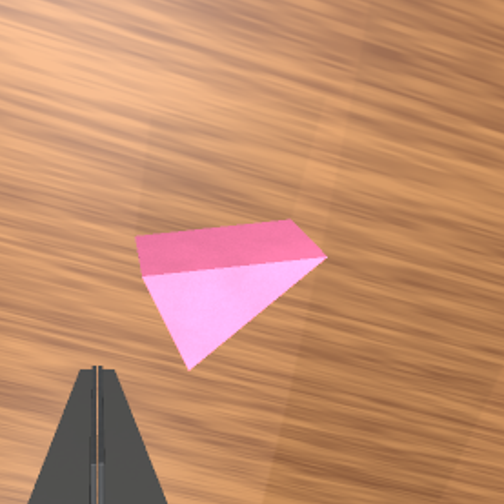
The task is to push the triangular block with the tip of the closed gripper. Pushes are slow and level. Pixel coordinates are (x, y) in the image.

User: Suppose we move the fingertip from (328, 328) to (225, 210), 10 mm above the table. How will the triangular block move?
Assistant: It slides, and turns counterclockwise by about 60° (seen from above).
